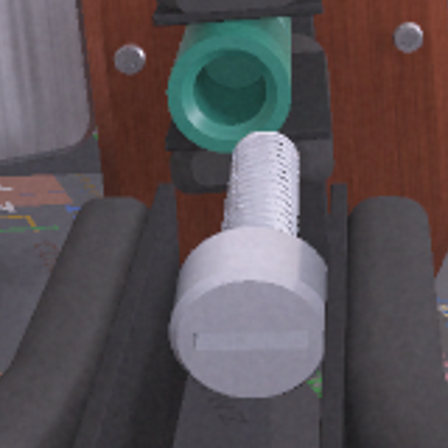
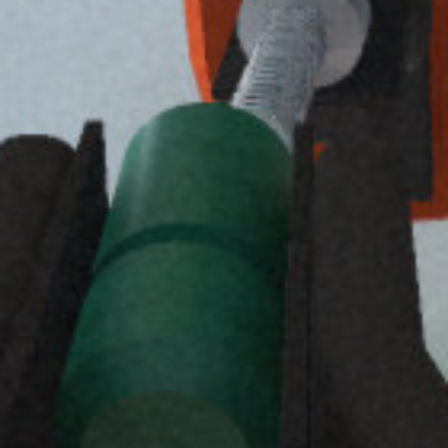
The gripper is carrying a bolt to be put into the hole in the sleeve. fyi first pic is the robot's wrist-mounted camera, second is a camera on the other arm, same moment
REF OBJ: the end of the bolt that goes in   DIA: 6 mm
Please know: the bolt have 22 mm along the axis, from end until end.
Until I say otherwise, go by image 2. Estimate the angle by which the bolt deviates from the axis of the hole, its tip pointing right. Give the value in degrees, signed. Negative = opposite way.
-10
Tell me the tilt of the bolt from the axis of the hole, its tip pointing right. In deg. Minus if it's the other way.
-10
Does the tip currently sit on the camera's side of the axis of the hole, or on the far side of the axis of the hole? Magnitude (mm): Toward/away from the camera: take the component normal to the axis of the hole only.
far side, 3 mm
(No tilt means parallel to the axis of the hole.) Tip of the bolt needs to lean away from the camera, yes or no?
No
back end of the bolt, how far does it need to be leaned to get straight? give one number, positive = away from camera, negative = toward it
+3°
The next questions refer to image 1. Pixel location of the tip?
(265, 158)
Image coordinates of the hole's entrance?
(229, 94)
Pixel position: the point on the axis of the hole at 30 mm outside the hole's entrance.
(205, 241)
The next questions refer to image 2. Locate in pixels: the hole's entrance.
(208, 180)
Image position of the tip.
(254, 143)
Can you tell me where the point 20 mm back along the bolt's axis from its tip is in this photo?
(305, 17)
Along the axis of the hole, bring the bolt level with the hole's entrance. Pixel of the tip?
(246, 225)
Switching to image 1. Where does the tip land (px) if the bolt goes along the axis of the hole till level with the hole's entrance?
(268, 116)
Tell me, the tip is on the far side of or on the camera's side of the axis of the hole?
far side
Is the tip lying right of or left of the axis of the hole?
right
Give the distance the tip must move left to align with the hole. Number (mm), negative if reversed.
+4
